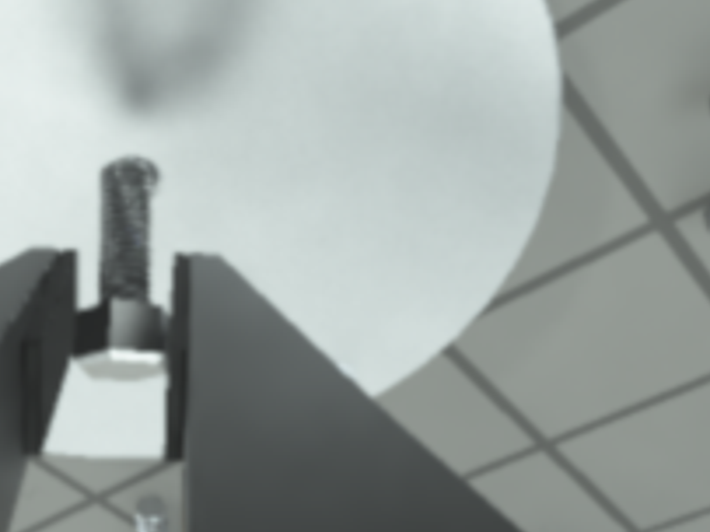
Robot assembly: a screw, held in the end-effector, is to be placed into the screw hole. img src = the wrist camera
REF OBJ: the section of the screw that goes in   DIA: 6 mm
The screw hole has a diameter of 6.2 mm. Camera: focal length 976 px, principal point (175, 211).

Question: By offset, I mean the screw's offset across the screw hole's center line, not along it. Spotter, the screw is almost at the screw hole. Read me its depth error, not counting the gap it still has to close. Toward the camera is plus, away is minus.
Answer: +7.3 mm

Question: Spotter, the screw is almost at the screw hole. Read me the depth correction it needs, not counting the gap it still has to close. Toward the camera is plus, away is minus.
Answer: -7.3 mm

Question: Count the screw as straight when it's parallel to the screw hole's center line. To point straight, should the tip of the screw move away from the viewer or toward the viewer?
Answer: away

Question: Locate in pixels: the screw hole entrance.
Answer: (133, 180)

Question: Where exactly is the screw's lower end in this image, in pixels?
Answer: (125, 170)

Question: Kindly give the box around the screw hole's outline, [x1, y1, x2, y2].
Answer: [108, 160, 158, 199]

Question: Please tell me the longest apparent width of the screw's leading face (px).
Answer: 51 px

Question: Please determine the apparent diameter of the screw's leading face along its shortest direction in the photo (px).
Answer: 23 px

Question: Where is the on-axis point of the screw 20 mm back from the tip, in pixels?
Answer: (123, 341)

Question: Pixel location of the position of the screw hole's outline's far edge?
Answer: (131, 199)

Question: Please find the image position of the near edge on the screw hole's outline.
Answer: (135, 160)

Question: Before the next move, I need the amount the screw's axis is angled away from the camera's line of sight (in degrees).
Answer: 63°

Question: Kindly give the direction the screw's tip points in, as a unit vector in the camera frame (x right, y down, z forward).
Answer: [-0.01, -0.91, 0.41]

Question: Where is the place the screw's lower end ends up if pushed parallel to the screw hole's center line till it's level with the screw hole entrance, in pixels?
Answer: (130, 131)

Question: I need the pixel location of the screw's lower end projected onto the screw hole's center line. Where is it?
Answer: (129, 219)
